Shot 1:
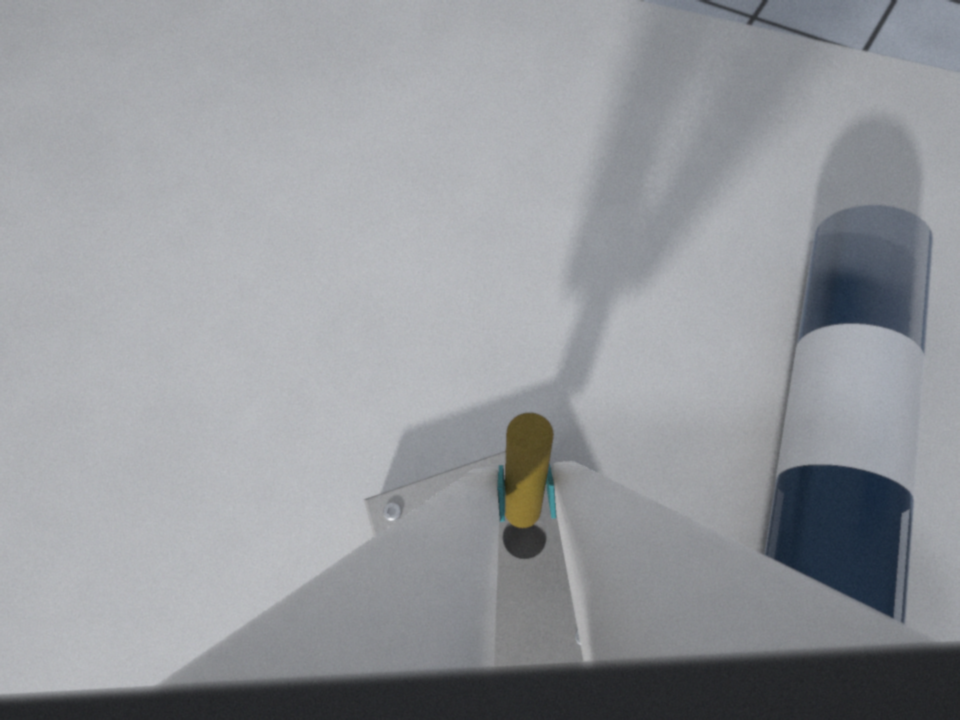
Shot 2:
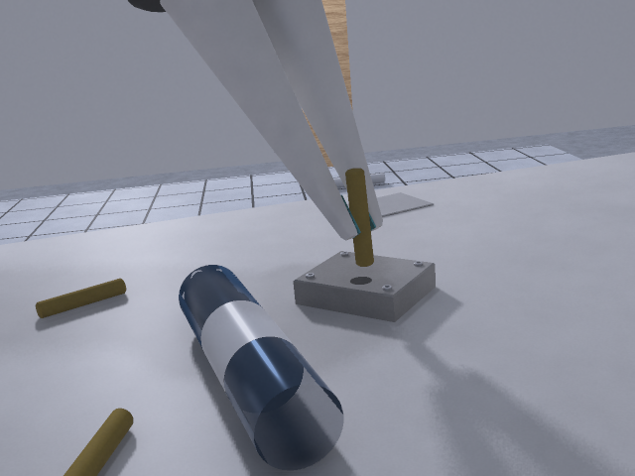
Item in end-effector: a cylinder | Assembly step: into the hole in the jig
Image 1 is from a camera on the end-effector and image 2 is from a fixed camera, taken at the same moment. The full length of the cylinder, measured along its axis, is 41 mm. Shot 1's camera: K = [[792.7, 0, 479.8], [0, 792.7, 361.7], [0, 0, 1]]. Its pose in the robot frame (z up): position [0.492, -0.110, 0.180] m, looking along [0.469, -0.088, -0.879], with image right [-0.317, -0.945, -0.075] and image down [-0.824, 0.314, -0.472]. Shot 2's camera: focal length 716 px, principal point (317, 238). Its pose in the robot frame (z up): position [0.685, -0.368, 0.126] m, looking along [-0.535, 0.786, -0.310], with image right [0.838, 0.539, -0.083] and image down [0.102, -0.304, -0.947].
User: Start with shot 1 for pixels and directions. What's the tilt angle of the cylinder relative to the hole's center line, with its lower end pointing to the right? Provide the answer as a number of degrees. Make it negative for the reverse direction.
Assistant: -3
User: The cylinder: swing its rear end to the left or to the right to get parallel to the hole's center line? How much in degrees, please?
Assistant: left, 3°
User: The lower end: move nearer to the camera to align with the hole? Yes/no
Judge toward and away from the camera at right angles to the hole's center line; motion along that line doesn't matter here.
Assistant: yes
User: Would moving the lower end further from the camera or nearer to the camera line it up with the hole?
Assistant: nearer
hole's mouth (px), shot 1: (524, 537)
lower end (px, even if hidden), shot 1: (522, 510)
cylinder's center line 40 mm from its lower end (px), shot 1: (529, 434)
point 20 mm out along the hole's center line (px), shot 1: (521, 508)
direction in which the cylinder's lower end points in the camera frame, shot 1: [0.02, 0.47, 0.88]
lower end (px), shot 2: (365, 263)
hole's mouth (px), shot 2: (361, 280)
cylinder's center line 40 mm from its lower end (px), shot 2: (354, 172)
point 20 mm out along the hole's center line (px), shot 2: (357, 236)
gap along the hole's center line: 0.8 cm
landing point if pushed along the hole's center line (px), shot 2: (366, 282)
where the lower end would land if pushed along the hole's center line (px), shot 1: (523, 522)
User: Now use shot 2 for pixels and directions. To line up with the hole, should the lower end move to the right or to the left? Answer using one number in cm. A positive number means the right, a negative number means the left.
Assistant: -0.2
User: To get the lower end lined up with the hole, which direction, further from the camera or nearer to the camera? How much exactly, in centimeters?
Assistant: further, 0.2 cm
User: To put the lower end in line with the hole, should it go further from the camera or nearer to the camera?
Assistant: further
